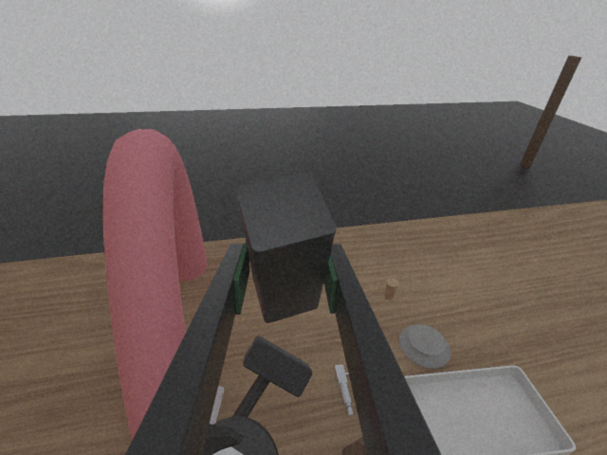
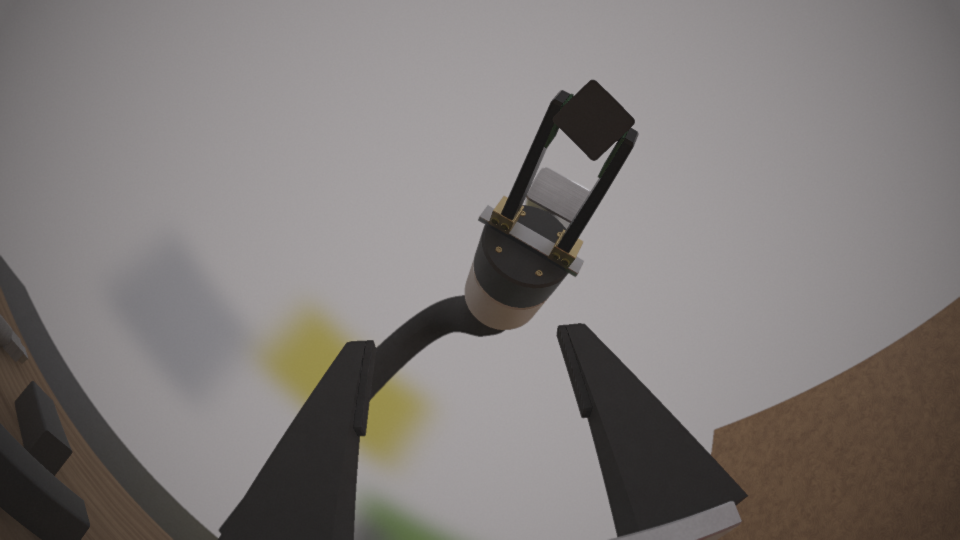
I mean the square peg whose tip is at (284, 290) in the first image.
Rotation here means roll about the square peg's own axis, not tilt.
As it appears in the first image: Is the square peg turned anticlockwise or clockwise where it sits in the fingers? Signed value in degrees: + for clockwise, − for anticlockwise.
-17
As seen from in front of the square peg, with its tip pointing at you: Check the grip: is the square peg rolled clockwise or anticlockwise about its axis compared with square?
Clockwise
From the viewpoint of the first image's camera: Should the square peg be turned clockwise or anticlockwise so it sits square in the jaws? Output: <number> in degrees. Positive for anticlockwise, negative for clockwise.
-17
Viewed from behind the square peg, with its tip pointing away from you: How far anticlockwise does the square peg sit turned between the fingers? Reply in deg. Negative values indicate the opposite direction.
17
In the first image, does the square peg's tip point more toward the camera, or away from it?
Away
